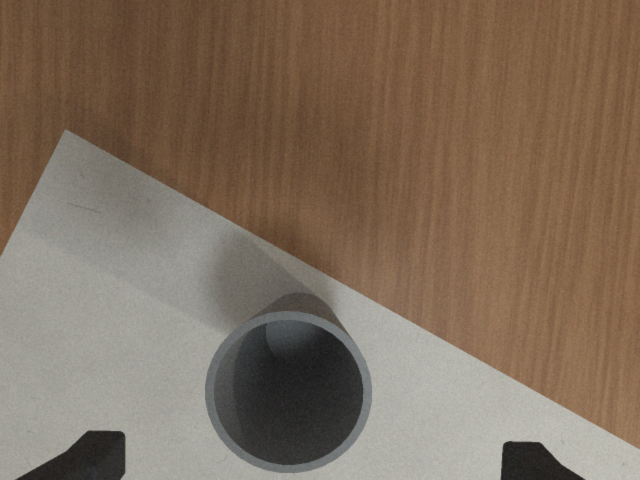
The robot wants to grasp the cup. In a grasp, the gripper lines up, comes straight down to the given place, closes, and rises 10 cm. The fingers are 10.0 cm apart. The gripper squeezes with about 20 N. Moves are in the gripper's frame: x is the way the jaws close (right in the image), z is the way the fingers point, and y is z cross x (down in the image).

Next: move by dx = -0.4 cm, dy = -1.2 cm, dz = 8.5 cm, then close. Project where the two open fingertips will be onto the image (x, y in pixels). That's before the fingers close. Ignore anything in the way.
[203, 321] and [414, 326]

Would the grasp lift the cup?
Yes

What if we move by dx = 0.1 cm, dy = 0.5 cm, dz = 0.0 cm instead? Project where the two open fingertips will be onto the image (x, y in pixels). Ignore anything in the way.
[131, 469] and [504, 479]
